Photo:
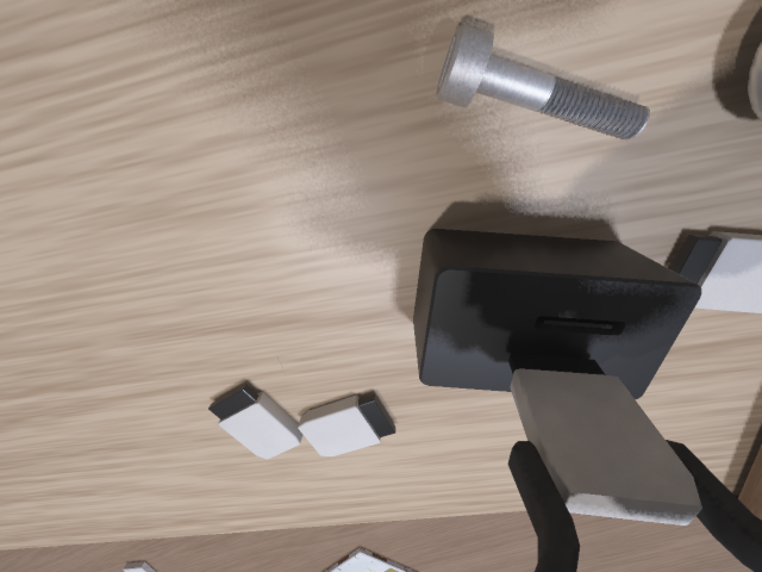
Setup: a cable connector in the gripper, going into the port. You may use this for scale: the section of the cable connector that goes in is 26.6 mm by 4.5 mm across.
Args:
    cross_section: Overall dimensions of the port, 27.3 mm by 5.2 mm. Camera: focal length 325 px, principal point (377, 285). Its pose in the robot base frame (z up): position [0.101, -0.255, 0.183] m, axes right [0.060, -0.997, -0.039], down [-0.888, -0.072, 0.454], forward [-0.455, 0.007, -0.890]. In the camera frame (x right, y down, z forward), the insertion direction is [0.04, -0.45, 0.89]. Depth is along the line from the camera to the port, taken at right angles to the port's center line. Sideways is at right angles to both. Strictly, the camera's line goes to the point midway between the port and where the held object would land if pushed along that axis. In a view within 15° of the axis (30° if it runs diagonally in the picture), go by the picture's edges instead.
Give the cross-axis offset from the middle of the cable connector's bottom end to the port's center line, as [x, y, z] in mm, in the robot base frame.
[13.5, -5.2, 0.0]

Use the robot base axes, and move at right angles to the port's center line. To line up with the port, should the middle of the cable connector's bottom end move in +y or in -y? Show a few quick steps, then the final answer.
Move right ≈ 13.3 mm, along [0.71, -0.71, 0.00]
Move away from the camera ≈ -5.9 mm, along [-0.71, -0.71, 0.00]
y: 13.3 × -0.71 + -5.9 × -0.71 = -5.3 mm
So: -y

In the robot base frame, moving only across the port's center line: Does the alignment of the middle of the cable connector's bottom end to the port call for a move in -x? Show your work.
Move right ≈ 13.3 mm, along [0.71, -0.71, 0.00]
Move away from the camera ≈ -5.9 mm, along [-0.71, -0.71, 0.00]
x: 13.3 × 0.71 + -5.9 × -0.71 = 13.6 mm
So: no

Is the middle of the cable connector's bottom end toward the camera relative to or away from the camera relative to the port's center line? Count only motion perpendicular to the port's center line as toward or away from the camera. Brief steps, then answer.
Tip at (551, 361), port at (579, 325)
Gap along the axis ≈ 1.1 mm
Pushed straight in, it lands at (549, 359)
Its miss has a component of 14.5 px away from the camera
Scale that way ≈ 2.46 px/mm
Offset = 14.5 / 2.46 = 5.9 mm
So: away

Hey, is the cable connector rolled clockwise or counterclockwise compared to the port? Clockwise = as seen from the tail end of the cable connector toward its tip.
counterclockwise

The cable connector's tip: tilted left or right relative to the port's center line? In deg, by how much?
right, 4 degrees

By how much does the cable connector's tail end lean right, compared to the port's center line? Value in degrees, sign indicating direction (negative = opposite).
-4

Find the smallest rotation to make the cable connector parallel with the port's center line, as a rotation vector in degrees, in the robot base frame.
[4, 2, 0]

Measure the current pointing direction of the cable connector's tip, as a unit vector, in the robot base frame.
[0.03, -0.07, -1.00]

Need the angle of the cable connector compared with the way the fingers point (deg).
8 degrees

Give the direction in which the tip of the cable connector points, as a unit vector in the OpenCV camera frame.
[0.11, -0.47, 0.88]
